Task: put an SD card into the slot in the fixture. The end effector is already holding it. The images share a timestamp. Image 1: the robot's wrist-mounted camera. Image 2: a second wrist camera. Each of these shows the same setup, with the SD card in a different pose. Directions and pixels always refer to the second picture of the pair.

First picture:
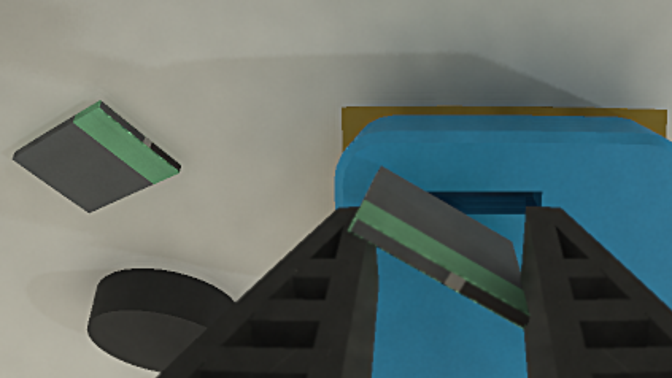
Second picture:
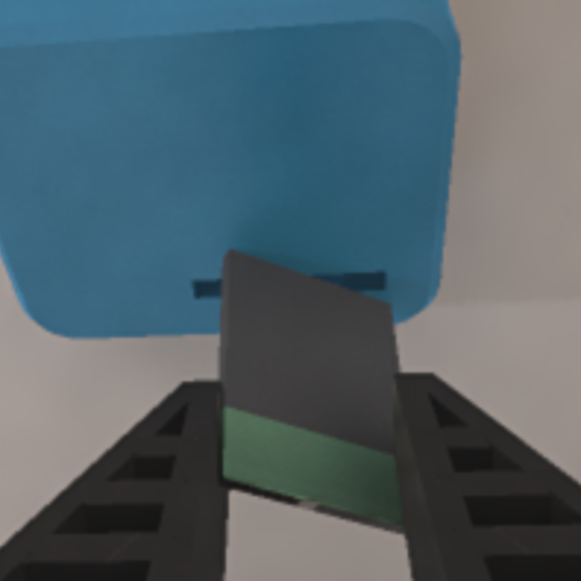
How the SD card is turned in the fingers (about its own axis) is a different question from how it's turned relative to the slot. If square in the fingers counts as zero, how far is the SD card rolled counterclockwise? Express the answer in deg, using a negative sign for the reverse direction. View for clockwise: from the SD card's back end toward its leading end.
-31
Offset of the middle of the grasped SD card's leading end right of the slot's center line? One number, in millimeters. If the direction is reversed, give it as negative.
2.7
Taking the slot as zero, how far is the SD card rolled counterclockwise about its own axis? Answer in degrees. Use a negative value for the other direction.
-31
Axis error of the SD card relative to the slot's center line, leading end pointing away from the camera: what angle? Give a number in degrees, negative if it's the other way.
0
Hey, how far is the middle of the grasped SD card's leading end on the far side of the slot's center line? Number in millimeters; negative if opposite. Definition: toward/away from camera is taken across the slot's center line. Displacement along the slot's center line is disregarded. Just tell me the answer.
-1.0
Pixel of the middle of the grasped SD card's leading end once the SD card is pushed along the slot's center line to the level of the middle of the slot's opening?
(308, 279)

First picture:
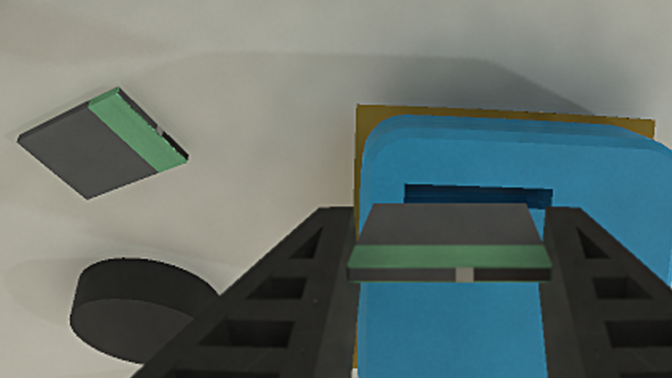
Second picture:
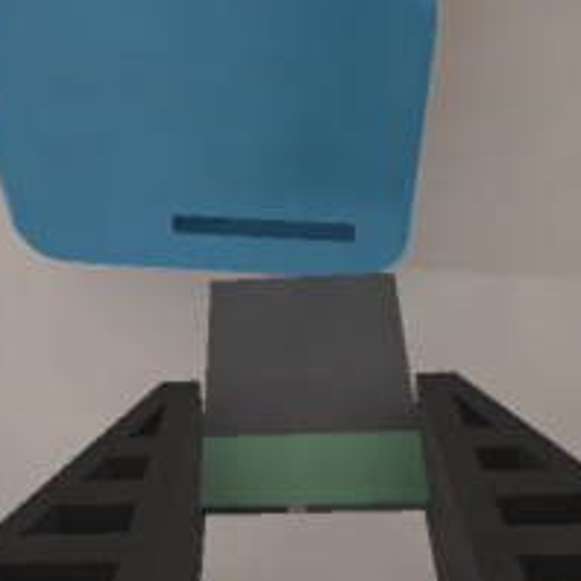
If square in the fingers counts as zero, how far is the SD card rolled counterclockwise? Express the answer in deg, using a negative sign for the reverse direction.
0
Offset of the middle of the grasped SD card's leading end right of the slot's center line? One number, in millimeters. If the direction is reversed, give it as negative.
5.9
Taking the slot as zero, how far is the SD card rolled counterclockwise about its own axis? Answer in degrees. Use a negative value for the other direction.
3
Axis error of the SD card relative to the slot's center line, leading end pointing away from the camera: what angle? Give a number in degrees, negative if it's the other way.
1
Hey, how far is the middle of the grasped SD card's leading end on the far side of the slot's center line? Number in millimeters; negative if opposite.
-0.6
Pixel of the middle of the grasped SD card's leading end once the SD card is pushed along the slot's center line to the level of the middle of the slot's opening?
(305, 229)

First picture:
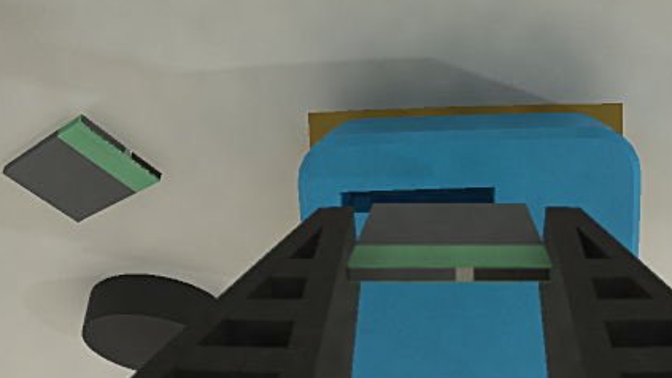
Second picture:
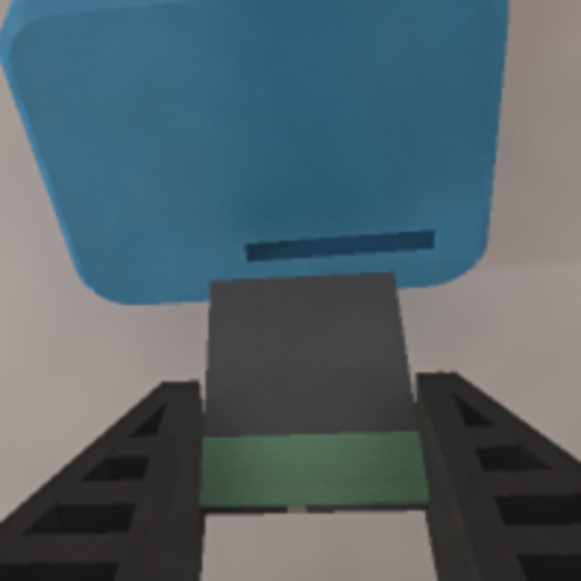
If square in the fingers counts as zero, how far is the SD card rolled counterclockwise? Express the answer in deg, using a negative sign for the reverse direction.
0
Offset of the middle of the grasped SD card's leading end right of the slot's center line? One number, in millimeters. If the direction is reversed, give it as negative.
-5.3
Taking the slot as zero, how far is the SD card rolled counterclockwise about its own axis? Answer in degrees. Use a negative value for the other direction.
-2
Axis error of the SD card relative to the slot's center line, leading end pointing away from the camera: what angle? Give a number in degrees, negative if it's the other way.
0
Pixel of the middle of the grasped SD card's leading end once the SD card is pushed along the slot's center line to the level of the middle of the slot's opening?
(300, 247)

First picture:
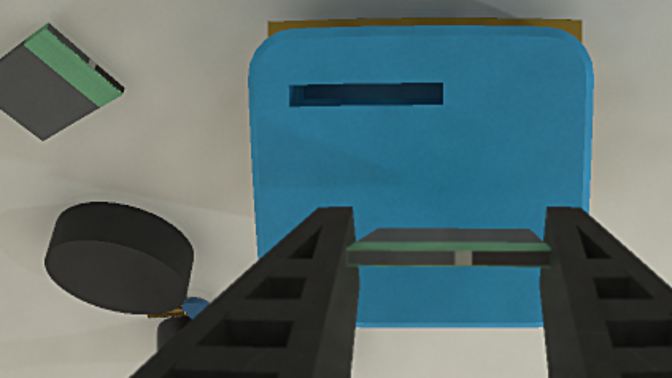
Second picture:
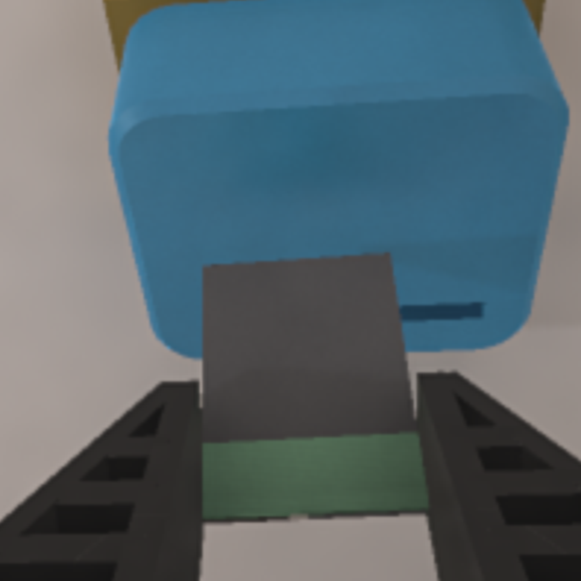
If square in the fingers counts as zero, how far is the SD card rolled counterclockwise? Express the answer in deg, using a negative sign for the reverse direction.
0
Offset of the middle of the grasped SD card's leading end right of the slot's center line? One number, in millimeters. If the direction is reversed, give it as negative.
-13.1
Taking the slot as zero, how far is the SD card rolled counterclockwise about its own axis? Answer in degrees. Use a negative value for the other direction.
0
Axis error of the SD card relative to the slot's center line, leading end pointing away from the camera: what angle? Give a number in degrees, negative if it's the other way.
-11
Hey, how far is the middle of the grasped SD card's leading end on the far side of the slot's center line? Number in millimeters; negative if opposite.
-22.4
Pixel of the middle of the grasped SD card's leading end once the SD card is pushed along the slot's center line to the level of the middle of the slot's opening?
(293, 216)

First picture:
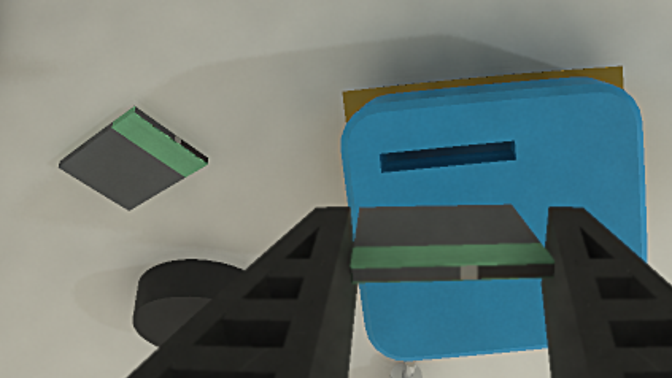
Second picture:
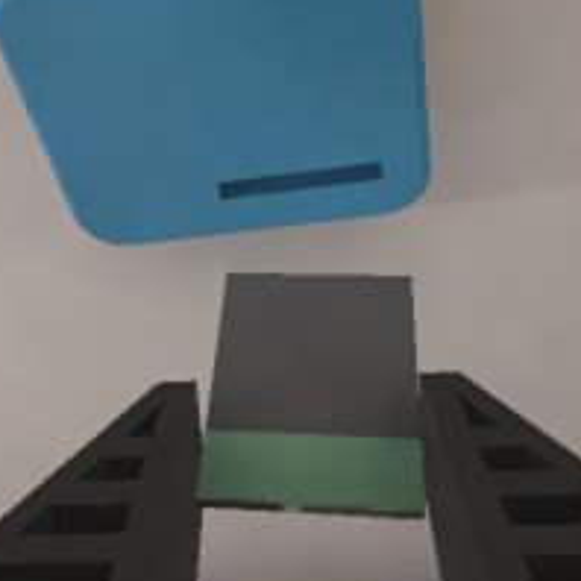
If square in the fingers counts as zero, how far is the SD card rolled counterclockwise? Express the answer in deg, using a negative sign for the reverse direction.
0
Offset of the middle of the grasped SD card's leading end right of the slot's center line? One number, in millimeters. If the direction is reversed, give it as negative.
1.8
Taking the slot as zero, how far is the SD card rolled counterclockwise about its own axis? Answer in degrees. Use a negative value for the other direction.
-6
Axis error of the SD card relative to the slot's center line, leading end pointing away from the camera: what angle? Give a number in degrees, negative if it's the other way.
-1
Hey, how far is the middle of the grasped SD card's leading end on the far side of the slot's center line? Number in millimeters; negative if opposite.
-4.8
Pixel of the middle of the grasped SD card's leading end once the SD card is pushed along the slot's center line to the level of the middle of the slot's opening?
(309, 157)

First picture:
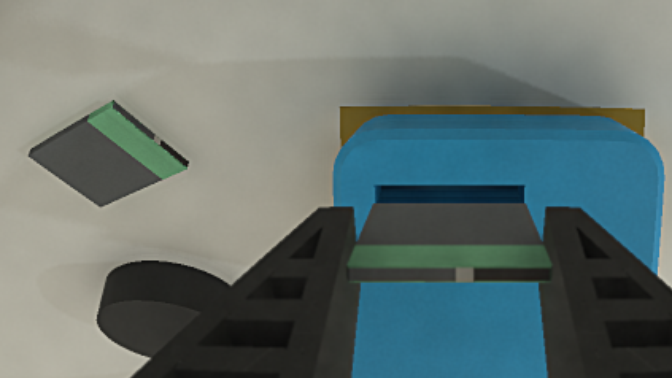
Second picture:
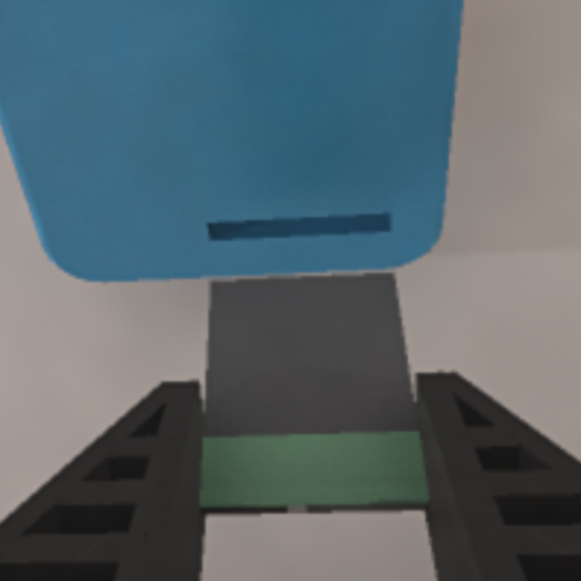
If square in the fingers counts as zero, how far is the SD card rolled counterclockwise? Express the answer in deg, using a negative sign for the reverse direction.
0
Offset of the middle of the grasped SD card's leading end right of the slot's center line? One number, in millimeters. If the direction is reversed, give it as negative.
0.0
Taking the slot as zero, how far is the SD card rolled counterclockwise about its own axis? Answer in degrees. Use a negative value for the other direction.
0
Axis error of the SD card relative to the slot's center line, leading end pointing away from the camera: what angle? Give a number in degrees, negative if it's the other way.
0
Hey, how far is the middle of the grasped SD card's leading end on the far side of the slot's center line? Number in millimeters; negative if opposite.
0.0
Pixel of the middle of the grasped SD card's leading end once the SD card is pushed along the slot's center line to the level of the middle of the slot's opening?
(299, 227)
